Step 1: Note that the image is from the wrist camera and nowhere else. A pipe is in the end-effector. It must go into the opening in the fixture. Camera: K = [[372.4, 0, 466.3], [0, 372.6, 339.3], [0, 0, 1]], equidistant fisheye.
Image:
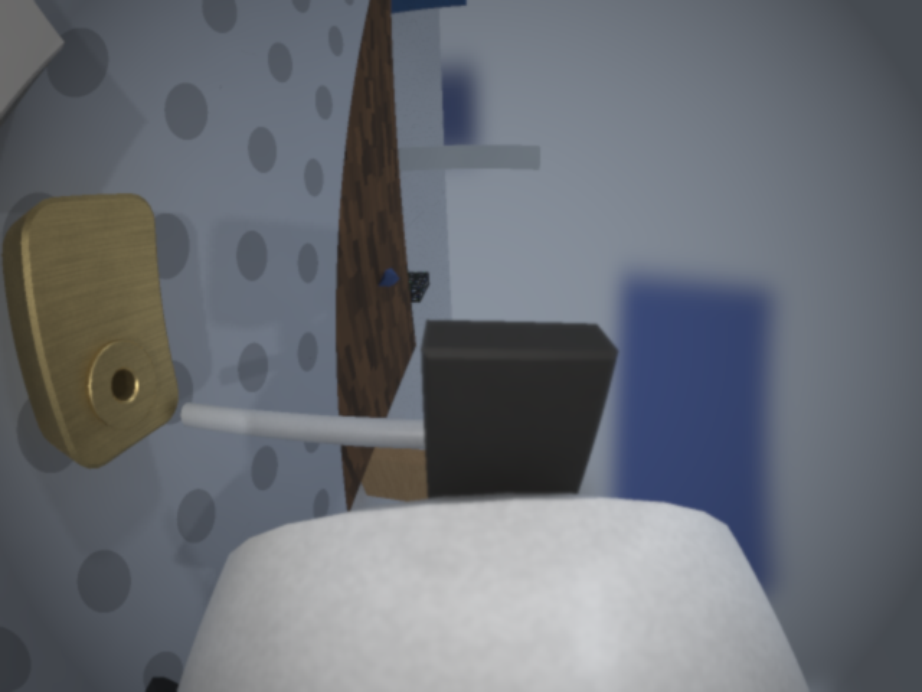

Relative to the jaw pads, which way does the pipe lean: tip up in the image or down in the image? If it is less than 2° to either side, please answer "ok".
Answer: ok
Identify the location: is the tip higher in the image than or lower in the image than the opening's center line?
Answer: Lower
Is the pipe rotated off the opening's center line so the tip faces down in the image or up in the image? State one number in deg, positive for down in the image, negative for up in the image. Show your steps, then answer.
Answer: Tip at (188, 414)
50 mm back along its center line: (340, 430)
If it were straight, that would be at (328, 443)
The difference has a component of 14.5 px up in the image
At about 4.04 px/mm, that's 14.5 / 4.04 = 3.6 mm
Its tail end leans asin(3.6 / 50) = 4° that way, so its tip points down in the image
Answer: +4
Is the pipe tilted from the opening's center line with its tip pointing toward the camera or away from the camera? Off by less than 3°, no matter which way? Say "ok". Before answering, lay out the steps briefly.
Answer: Tip at (188, 414)
50 mm back along its center line: (340, 430)
If it were straight, that would be at (328, 443)
The difference has a component of 11.9 px away from the camera
At about 1.76 px/mm, that's 11.9 / 1.76 = 6.8 mm
Its tail end leans asin(6.8 / 50) = 8° that way, so its tip points toward the camera
Answer: Toward
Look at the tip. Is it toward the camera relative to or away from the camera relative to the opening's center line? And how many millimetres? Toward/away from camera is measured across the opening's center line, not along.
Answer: 24.9 mm away
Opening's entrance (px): (124, 385)
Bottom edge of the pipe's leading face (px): (187, 426)
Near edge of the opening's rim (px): (113, 381)
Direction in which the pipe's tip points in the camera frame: [-1.00, -0.02, -0.03]
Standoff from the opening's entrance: 0.7 mm
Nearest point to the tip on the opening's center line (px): (126, 385)
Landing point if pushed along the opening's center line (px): (187, 414)
